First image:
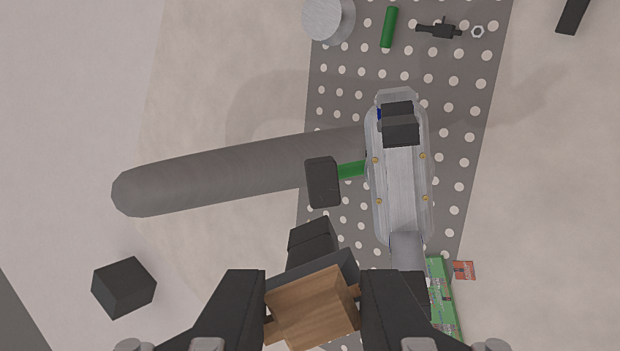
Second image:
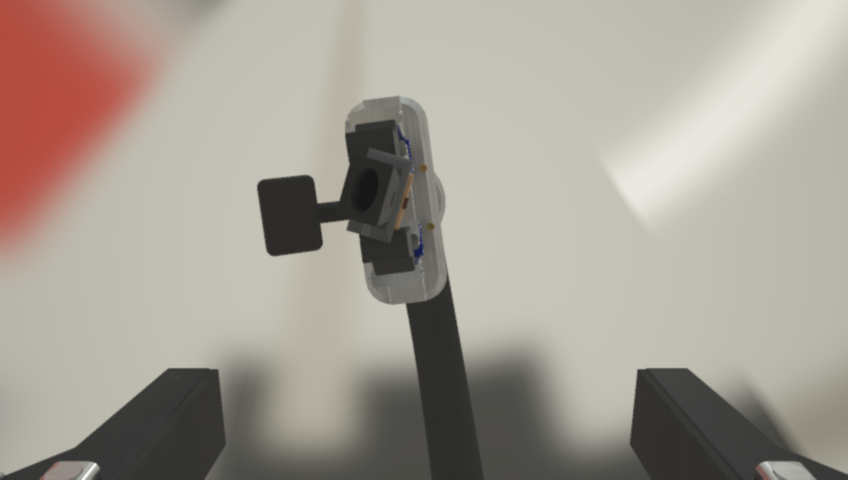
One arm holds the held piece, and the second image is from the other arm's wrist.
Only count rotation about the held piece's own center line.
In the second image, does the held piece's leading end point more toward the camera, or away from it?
toward
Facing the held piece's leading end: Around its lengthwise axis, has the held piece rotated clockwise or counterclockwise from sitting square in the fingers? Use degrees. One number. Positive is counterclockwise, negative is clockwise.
-23.6
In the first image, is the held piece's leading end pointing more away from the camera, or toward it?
away
